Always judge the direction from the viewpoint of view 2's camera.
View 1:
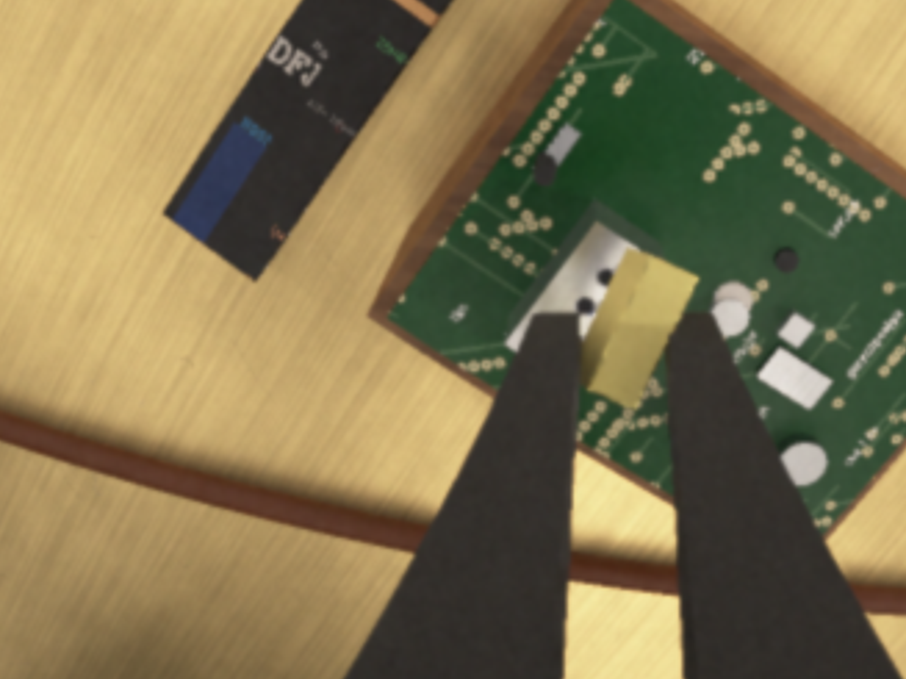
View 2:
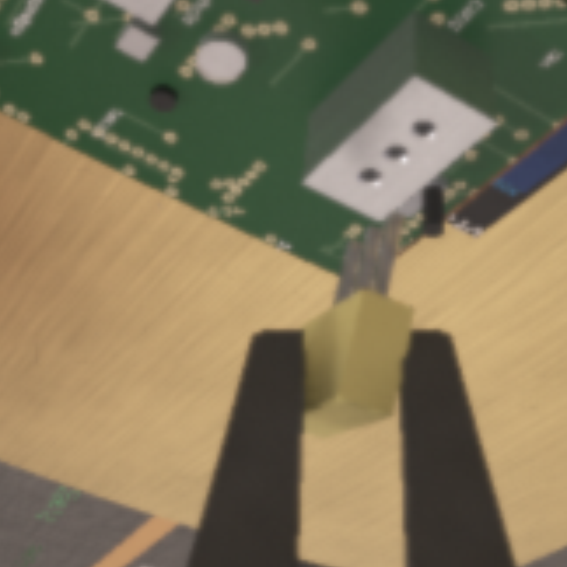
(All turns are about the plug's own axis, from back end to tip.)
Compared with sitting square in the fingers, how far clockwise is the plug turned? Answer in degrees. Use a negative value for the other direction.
+26
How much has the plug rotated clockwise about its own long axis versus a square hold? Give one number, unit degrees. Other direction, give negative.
+26
